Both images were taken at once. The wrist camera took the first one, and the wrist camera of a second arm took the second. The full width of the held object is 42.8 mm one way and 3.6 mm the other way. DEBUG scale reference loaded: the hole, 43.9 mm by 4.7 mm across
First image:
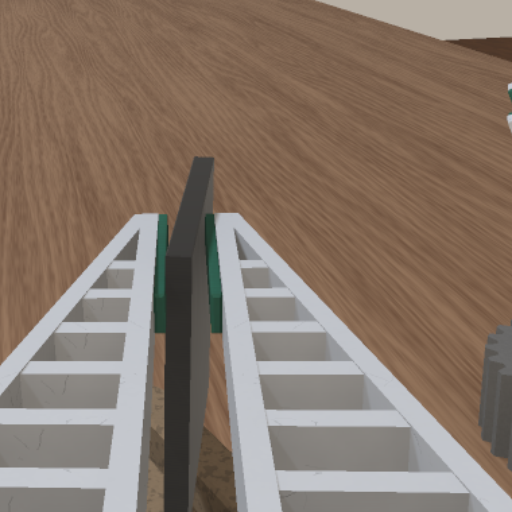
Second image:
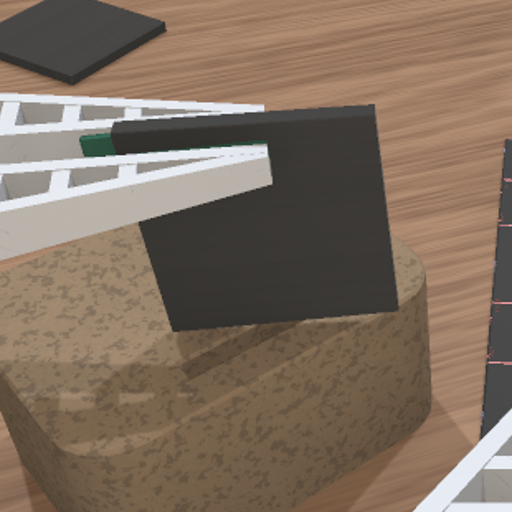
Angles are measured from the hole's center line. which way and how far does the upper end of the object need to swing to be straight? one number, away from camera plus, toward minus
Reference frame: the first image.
+2°
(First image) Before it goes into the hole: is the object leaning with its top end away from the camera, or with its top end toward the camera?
toward
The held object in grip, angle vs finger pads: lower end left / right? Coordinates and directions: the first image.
left
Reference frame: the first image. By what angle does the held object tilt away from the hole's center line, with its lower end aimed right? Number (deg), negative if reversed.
-1
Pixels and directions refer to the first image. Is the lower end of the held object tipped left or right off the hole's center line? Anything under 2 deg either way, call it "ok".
ok
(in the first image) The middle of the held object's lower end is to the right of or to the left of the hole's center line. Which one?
right
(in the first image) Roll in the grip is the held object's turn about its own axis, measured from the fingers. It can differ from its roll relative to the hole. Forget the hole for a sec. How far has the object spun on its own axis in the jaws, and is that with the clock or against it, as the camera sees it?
6 degrees with the clock
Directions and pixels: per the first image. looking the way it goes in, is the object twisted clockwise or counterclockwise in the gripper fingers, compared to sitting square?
clockwise
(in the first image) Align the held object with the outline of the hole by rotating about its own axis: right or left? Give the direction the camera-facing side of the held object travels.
right
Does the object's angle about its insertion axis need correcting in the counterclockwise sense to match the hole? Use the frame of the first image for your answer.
Yes.
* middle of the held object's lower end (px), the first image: (189, 452)
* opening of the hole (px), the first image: (175, 465)
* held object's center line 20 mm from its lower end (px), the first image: (190, 348)
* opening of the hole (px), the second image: (288, 316)
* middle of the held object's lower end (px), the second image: (288, 315)
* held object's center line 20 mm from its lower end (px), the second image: (271, 237)
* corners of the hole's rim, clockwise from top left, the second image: (179, 362), (372, 264), (386, 275), (192, 376)
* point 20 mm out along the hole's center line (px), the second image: (275, 237)
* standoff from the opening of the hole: 2 mm
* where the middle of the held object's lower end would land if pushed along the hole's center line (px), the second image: (289, 324)
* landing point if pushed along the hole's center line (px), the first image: (189, 465)
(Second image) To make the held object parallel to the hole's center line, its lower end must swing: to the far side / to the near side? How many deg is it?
1 deg to the near side
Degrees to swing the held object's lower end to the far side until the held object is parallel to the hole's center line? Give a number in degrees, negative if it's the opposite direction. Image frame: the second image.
-1
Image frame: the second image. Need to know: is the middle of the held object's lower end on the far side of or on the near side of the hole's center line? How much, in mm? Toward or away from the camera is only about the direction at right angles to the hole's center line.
2 mm to the near side
